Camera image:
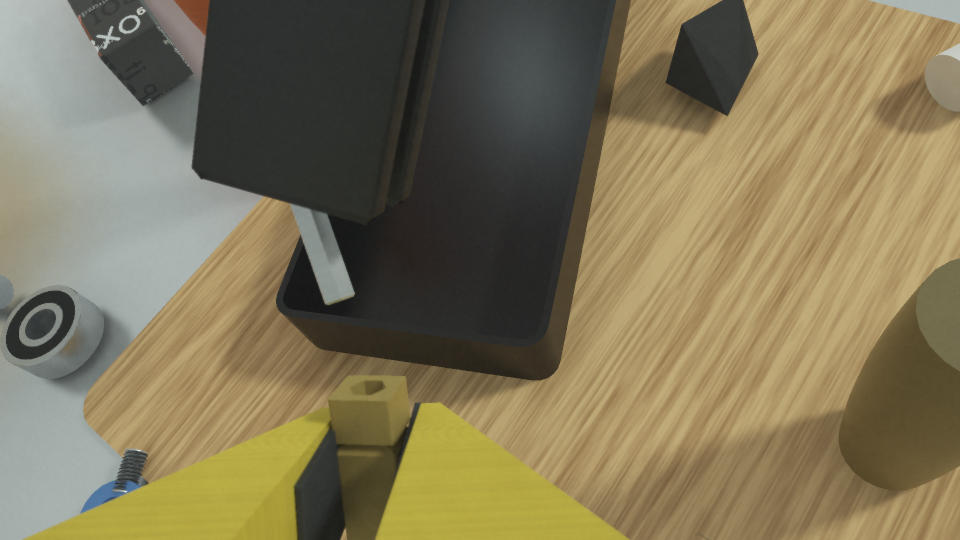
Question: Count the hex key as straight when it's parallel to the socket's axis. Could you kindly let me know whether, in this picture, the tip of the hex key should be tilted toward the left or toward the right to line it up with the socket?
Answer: The tip should be tilted toward the left.

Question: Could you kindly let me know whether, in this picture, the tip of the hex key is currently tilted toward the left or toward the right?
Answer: The tip is tilted toward the right.

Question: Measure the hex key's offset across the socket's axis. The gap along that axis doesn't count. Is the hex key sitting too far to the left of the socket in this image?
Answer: Yes

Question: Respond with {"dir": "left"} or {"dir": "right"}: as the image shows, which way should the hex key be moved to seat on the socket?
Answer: {"dir": "right"}

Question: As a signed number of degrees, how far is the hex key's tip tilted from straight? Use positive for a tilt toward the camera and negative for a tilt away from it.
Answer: +16°

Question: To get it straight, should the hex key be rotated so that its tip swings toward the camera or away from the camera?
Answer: Away from the camera
